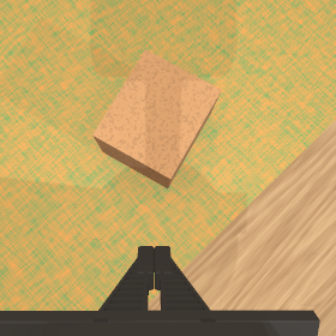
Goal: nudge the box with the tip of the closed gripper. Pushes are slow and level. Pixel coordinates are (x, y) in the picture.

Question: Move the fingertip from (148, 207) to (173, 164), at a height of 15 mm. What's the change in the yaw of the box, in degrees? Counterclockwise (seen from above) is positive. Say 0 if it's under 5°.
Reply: 17
